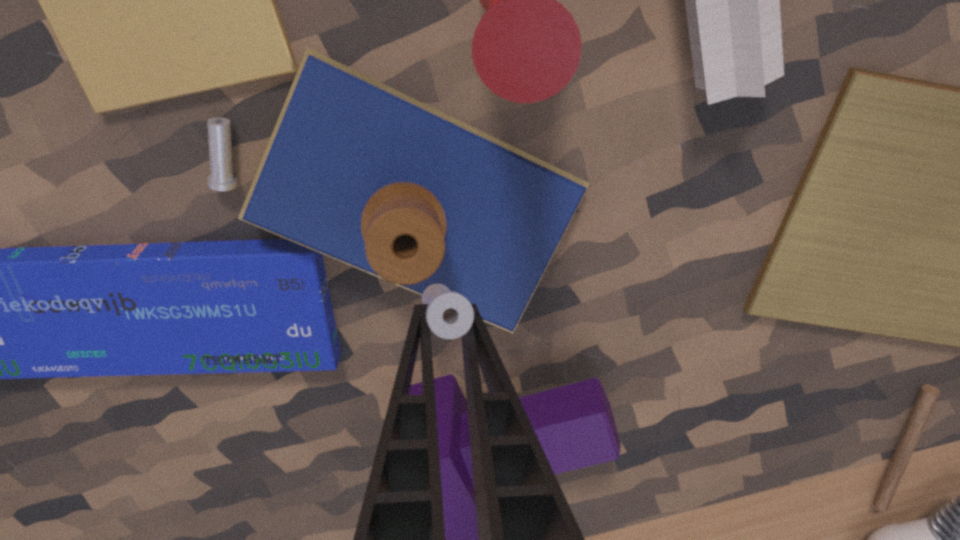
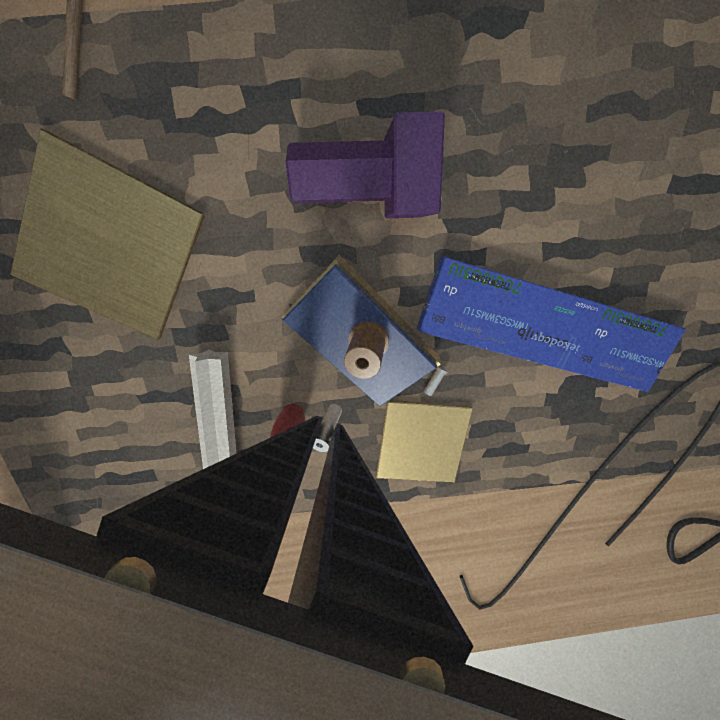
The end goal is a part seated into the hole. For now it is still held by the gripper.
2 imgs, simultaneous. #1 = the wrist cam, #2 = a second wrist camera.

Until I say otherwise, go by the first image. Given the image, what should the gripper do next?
Swing the part's back end 4° left and 10° down in the image, pivoting on its tip. Shift the part 5.7 mm left. Then push it straight in.
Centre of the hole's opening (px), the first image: (405, 247)
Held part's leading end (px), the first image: (437, 298)
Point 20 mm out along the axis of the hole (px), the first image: (406, 270)
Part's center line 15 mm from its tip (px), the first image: (446, 311)
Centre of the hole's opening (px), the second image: (362, 363)
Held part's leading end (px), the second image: (335, 408)
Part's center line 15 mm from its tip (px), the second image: (323, 435)
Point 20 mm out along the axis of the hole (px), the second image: (355, 385)
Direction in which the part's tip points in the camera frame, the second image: [0.27, -0.62, 0.73]
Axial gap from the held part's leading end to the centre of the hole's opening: 40.8 mm
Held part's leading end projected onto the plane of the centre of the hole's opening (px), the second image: (352, 359)
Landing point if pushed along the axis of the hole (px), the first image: (427, 247)
